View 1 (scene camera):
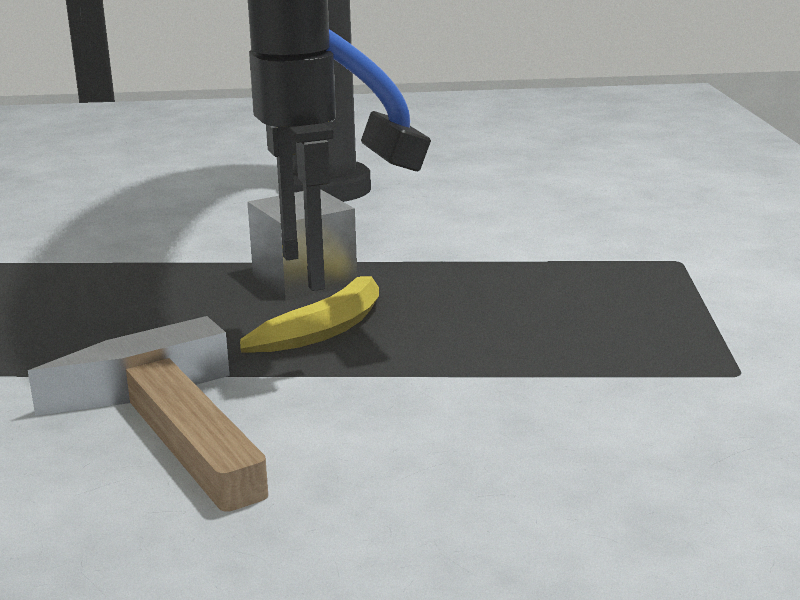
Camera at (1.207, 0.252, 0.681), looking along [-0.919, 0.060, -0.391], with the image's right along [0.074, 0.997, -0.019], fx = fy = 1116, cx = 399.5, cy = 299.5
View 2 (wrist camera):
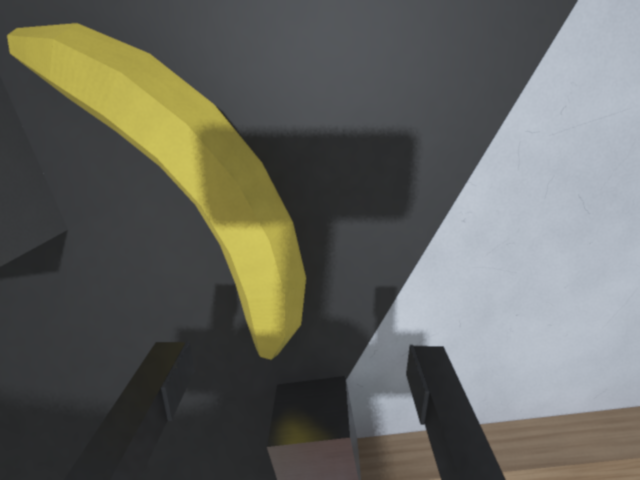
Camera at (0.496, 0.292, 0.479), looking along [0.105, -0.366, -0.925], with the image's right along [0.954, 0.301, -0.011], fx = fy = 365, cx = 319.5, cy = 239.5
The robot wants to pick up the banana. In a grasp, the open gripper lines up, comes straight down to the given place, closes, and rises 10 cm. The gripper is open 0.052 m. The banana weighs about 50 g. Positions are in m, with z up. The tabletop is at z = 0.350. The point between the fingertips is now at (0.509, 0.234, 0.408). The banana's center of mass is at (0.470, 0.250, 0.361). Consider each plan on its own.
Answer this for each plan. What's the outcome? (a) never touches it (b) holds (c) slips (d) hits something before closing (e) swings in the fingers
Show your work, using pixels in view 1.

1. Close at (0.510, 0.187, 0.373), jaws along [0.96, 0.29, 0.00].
Open fingertips: (228, 310) and (246, 339)
Their height above the table: 0.023 m
Way in: clear.
Between the pads: nothing. They close 0.013 m short of it.
Answer: a

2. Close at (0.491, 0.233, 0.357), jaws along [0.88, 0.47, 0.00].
Open fingertips: (288, 317) and (323, 343)
Their height above the table: 0.007 m
Way in: clear.
The fingers overlap it by 0.016 m from their tips.
Width at the pads: 0.026 m
Once gripped, the pads press on it head-on.
Weight: about 50 g
Center of mass: (330, 312), 0.027 m horizontally from the middle of where it's gripped
The pads can hold that.
Answer: b

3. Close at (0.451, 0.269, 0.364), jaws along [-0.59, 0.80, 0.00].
Open fingertips: (327, 306) and (382, 287)
Their height above the table: 0.014 m
Way in: a finger hits the banana at (330, 296).
Answer: d

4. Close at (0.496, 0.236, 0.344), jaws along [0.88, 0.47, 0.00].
Open fingertips: (294, 337) and (329, 363)
Their height above the table: -0.006 m
Way in: a finger hits the table at (335, 355).
Answer: d

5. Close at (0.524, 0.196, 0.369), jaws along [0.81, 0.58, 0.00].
Open fingertips: (229, 325) and (272, 349)
Their height above the table: 0.019 m
Way in: clear.
Between the pads: nothing. They close 0.011 m short of it.
Answer: a

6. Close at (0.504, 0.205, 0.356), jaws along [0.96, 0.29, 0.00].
Open fingertips: (256, 328) and (275, 357)
Their height above the table: 0.006 m
Way in: clear.
The fingers overlap it by 0.013 m from their tips.
Width at the pads: 0.021 m
Once gripped, the pads press on it head-on.
Weight: about 50 g
Center of mass: (330, 312), 0.055 m horizontally from the middle of where it's gripped
The pads can hold that.
Answer: b
